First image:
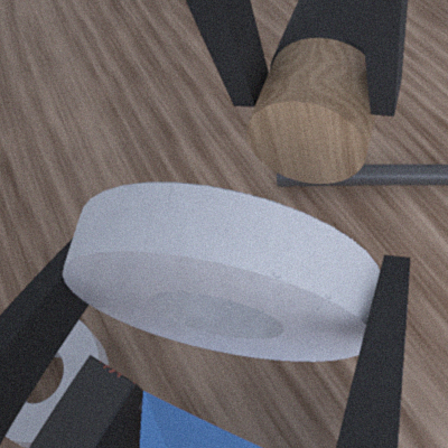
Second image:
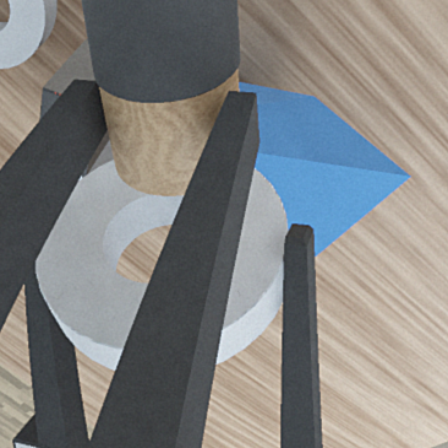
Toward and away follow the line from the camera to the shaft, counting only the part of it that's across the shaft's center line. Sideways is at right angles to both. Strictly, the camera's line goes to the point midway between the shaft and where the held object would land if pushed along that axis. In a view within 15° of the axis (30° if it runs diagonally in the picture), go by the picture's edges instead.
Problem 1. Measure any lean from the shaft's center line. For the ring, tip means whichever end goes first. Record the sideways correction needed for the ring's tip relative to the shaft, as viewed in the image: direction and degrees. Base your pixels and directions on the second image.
Right, 4°
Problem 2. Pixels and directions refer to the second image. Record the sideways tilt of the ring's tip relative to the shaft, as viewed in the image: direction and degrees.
Left, 4°
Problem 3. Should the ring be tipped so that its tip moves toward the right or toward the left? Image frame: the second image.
Its tip should move toward the right.
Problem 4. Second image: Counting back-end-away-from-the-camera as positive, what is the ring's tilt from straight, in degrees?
7 degrees
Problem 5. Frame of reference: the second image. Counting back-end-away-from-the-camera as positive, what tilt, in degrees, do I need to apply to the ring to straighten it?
-7 degrees
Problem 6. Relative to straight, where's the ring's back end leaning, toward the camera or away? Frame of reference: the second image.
It's leaning away from the camera.
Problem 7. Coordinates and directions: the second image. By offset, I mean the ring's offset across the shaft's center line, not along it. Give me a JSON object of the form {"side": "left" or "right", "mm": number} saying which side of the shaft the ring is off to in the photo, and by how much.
{"side": "left", "mm": 6.9}
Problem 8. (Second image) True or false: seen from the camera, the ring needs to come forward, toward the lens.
True
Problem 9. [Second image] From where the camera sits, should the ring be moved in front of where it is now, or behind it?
in front
